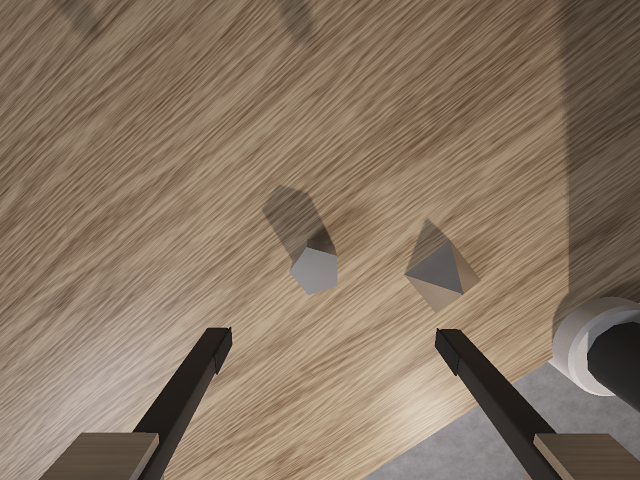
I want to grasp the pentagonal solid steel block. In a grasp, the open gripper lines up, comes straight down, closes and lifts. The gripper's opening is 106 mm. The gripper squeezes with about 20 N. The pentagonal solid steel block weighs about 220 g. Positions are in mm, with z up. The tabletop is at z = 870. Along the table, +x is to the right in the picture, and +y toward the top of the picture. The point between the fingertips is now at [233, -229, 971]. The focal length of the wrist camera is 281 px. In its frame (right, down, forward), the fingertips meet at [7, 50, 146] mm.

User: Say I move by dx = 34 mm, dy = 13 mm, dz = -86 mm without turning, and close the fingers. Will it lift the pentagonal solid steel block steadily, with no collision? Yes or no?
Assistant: No
